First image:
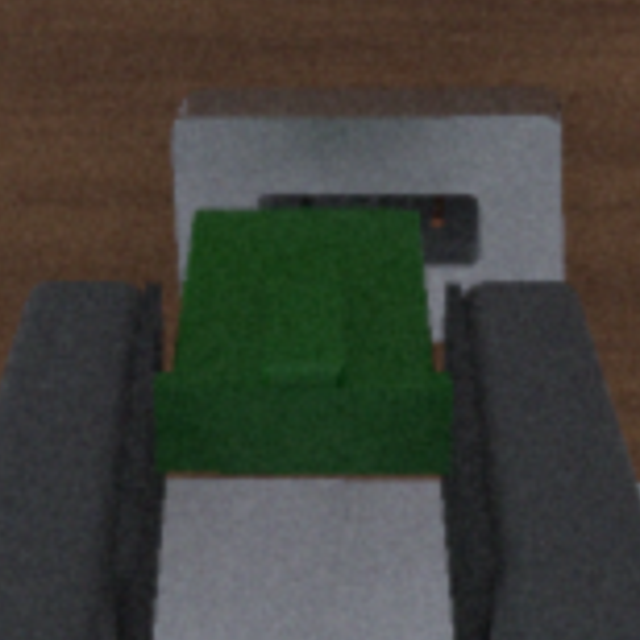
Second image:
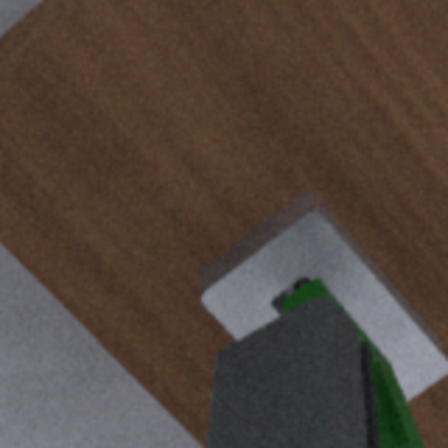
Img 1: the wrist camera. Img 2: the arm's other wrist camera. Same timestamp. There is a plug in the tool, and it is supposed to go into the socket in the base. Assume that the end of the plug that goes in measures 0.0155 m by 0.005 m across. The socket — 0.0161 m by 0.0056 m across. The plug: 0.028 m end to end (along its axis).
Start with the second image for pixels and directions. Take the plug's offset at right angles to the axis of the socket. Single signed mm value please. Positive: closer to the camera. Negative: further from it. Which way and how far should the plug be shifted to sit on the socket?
-4.5
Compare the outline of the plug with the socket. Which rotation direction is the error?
Clockwise
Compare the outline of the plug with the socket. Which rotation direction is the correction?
Counterclockwise
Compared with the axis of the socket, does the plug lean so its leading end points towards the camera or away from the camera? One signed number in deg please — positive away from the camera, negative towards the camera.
-4
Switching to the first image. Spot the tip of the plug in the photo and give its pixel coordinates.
(305, 241)
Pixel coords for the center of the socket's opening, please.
(368, 230)
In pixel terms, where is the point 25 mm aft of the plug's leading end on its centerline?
(303, 408)
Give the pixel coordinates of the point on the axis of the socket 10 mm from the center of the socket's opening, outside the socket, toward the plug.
(359, 286)
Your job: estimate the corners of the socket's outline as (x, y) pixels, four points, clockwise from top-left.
(256, 194), (478, 193), (480, 266), (259, 265)
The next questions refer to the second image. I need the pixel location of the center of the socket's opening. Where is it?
(327, 333)
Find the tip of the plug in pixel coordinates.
(337, 332)
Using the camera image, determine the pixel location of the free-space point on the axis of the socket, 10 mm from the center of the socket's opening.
(339, 374)
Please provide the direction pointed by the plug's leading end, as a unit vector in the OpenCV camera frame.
[-0.09, -0.53, 0.84]
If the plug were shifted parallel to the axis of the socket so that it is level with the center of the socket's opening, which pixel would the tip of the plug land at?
(327, 299)
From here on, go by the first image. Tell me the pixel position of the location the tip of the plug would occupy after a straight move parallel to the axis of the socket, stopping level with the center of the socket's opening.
(316, 195)
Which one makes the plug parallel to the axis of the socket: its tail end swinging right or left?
left
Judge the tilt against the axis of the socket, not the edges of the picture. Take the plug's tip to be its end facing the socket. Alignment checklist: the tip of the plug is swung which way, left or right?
left
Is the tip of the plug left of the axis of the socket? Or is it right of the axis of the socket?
left
